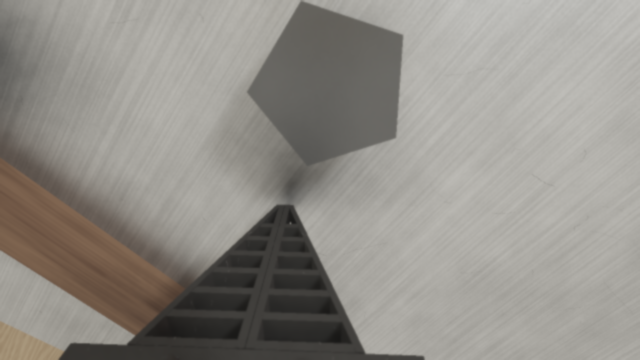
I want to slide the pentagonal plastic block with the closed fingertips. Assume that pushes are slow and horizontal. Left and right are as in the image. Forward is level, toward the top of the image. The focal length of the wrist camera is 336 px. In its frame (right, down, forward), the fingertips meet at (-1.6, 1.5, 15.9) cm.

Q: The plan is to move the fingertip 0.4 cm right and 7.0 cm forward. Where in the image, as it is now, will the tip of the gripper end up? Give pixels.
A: (287, 52)

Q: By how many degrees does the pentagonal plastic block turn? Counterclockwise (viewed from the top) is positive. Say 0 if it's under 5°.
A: -31
